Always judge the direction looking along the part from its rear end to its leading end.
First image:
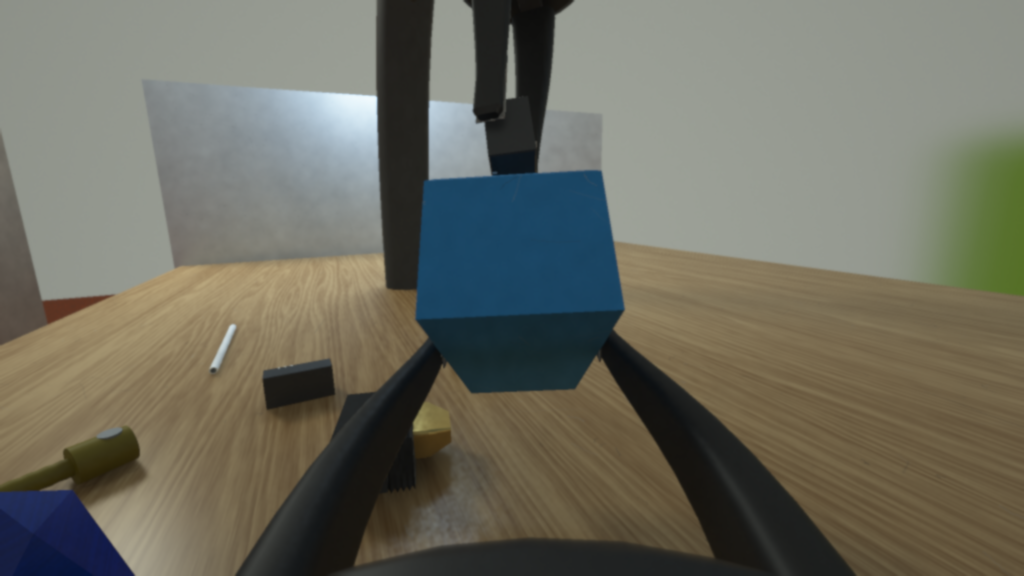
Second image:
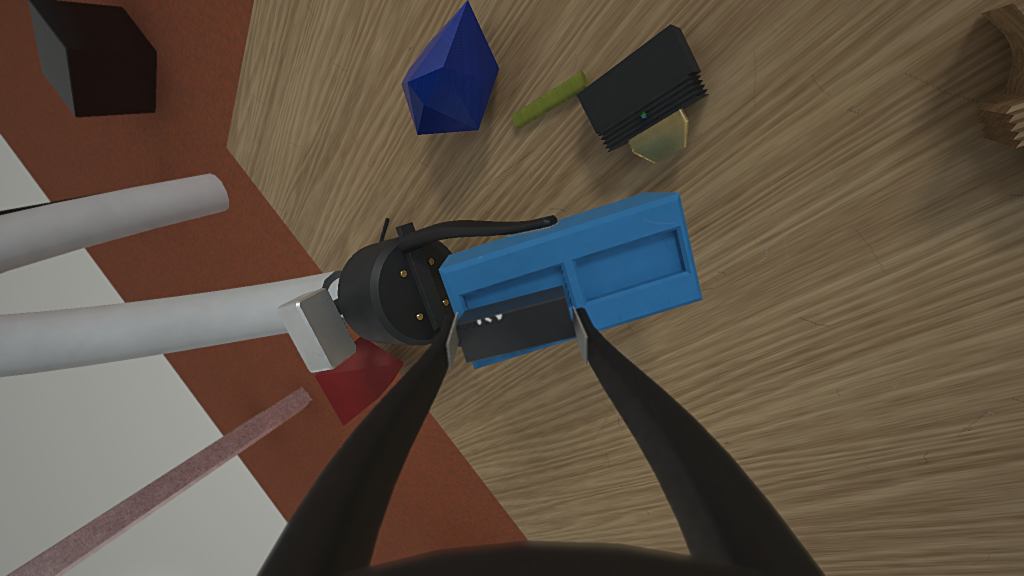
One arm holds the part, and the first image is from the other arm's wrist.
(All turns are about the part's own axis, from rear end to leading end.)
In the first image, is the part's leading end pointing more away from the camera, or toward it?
toward
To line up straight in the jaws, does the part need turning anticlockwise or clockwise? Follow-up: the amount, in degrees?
clockwise, 13°
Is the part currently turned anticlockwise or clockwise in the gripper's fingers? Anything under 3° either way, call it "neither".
anticlockwise
